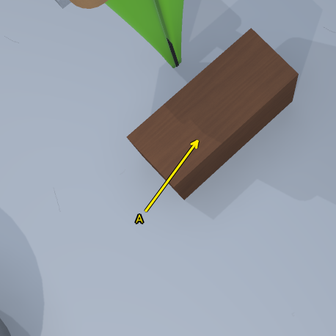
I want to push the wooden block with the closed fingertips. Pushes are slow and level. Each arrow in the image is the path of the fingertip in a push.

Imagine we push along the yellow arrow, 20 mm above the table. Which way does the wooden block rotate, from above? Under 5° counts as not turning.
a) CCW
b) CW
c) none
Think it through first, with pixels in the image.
The push goes from (145, 210) to (197, 141).
In the image, it goes mostly up.
The center of mass is at (216, 117).
The push's line passes through the center of mass.
Pushing up, through the center of mass, slides it with almost no turn.
Answer: c
